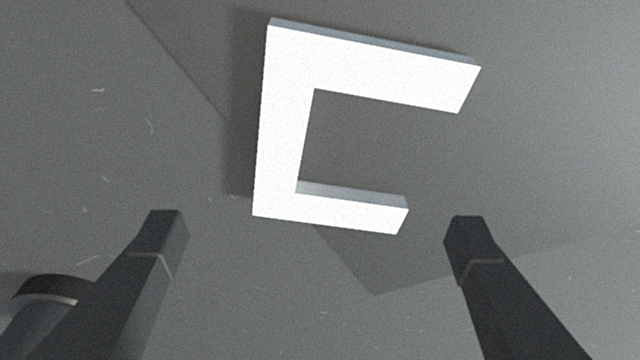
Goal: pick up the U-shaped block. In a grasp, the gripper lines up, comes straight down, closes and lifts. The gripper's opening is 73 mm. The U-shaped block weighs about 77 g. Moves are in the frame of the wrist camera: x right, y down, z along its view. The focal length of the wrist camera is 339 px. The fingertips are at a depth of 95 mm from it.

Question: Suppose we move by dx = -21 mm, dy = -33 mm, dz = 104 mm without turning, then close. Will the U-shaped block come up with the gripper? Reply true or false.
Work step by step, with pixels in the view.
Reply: Open fingertips: (220, 144) and (344, 146)
Their height above the table: 5 mm
Way in: clear.
The fingers overlap it by 8 mm from their tips.
Width at the pads: 25 mm
Once gripped, the pads press on it about 10° from head-on.
Weight: about 77 g
Center of mass: (329, 144), 29 mm horizontally from the middle of where it's gripped
The pads can hold that.
Answer: true
